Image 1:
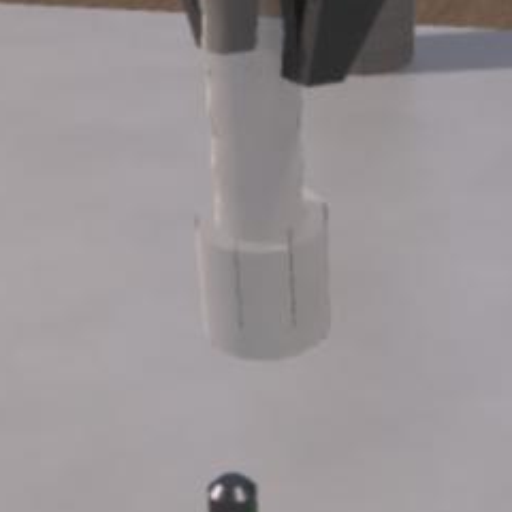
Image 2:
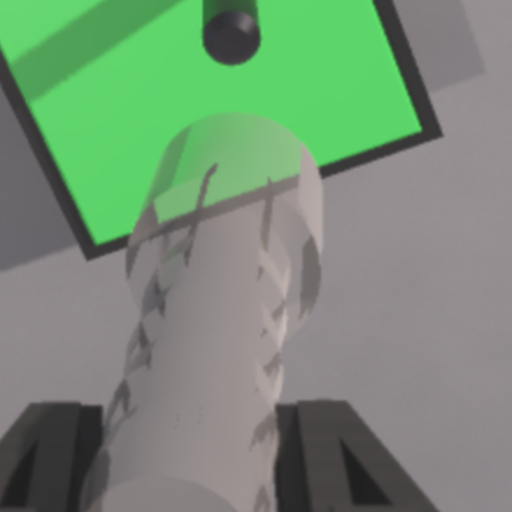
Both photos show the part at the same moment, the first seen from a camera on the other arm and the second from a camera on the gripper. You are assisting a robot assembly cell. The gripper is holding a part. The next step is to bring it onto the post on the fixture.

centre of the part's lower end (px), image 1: [267, 324]
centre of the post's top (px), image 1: [231, 480]
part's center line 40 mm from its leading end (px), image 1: [252, 76]
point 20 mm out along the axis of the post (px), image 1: [227, 363]
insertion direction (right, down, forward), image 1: [0.05, 0.85, 0.53]
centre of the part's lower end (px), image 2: [237, 192]
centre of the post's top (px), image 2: [231, 43]
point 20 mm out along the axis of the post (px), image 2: [235, 112]
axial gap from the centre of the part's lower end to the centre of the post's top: 0.0239 m
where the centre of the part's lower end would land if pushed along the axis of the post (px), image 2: [232, 98]
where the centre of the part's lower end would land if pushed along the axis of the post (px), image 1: [271, 463]
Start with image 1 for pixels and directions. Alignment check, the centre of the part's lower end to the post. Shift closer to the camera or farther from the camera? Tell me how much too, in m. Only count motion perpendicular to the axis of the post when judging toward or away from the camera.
closer, 0.0046 m
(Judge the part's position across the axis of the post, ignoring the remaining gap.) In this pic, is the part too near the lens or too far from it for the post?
Too far
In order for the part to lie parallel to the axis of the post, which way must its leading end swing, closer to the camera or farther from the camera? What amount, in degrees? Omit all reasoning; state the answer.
closer, 9°
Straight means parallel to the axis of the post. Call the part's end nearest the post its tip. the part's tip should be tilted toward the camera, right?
yes
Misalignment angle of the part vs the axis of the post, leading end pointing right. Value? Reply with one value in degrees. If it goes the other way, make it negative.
2
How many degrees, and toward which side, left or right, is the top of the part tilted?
2 degrees, left
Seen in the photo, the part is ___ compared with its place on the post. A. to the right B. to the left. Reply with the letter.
A
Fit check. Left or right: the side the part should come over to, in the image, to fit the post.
Left
